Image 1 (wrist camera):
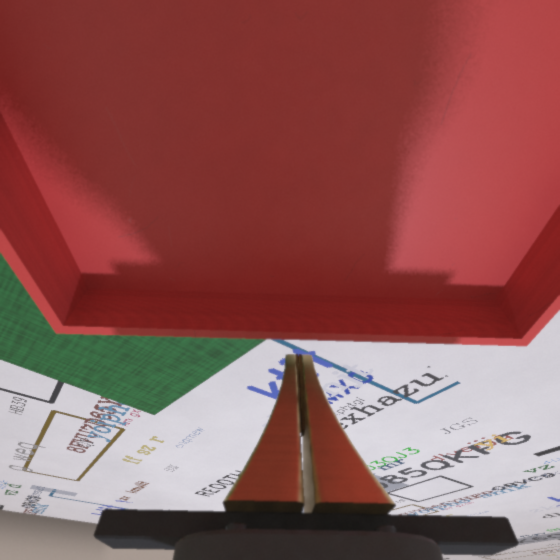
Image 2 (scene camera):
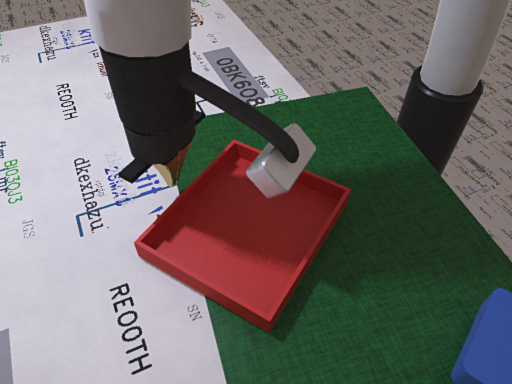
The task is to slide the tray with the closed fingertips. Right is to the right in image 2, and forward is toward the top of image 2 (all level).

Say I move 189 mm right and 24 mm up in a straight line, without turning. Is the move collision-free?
No
